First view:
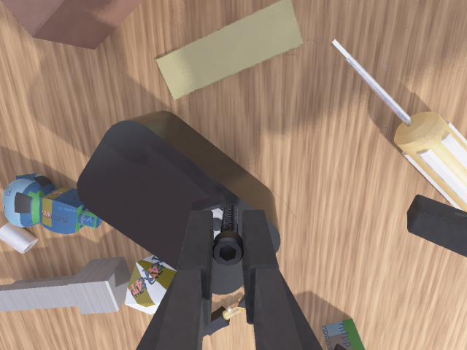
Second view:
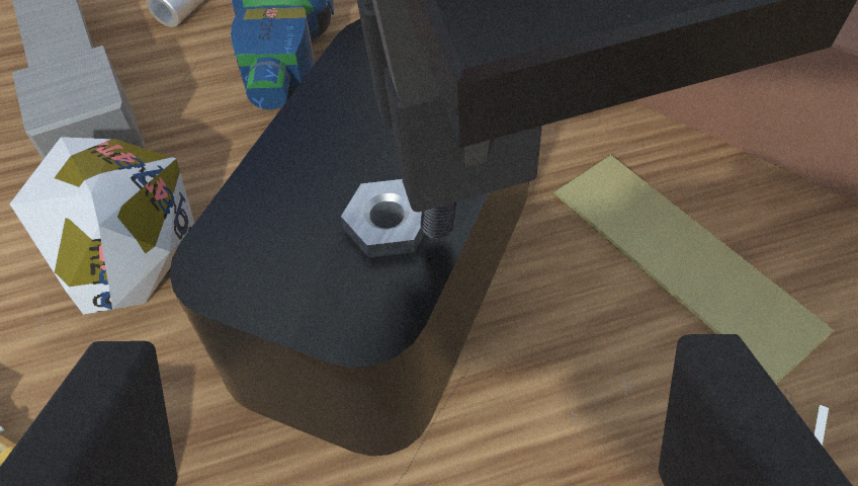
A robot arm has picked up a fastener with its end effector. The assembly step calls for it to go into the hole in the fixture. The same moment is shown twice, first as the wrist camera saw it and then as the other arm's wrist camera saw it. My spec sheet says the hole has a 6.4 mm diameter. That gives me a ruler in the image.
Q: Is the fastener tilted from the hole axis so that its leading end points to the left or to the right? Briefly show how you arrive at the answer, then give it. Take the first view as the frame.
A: Leading end at x=230, y=210
30 mm back along its center line: x=227, y=249
If it were straight, that would be at x=221, y=256
The difference has a component of 4.9 px to the right
At about 3.35 px/mm, that's 4.9 / 3.35 = 1.5 mm
Its tail end leans asin(1.5 / 30) = 3° that way, so its leading end points to the left
Final answer: left
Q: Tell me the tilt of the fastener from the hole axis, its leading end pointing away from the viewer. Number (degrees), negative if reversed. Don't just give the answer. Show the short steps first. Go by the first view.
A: If it were straight, the fastener would be seen about 28° from end-on
It's seen about 23° from end-on
Its tail end leans 28 - 23 = 5° toward the viewer, so its leading end points away from the viewer
Final answer: 5
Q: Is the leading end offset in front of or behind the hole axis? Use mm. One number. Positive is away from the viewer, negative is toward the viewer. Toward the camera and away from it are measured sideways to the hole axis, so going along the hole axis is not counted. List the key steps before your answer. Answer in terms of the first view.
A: The first view: leading end at x=230, y=210, hole at x=215, y=225
The second view: leading end at x=436, y=226, hole at x=386, y=210
Let g be the gap along the axis, d the offset away from the first view's camera, and s the offset to the right in the first view
s ≈ 4.4 mm
In the first view it looks -7.5 mm out along the axis: 0.52 g + 0.85 d - 0.03 s = -7.5
In the second view it looks 8.6 mm across the axis (right is positive): -1.0 d - 0.08 s = 8.6
Solving: g = 0.5 mm, d = -9.0 mm
Final answer: -9.0
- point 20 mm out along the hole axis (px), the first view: x=207, y=255
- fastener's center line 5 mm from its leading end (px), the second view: x=438, y=209
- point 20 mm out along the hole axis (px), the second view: x=377, y=133
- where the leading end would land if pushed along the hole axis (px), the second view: x=436, y=227
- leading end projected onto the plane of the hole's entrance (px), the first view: x=230, y=209
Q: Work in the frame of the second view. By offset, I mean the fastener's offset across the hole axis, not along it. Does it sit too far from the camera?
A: No.
